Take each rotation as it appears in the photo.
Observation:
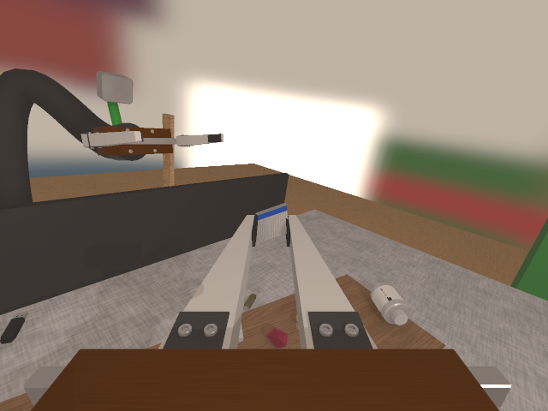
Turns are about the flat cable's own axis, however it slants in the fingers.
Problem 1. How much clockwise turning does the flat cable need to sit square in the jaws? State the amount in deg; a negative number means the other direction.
23

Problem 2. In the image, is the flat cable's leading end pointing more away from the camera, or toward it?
away

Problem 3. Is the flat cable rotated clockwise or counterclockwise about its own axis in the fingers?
counterclockwise
